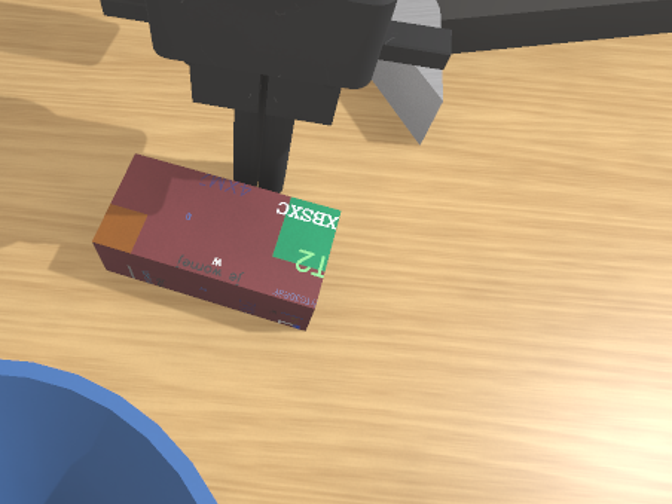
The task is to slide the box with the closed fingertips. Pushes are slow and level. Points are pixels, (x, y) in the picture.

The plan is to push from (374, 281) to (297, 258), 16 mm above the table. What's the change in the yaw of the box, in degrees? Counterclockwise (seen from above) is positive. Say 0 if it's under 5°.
0
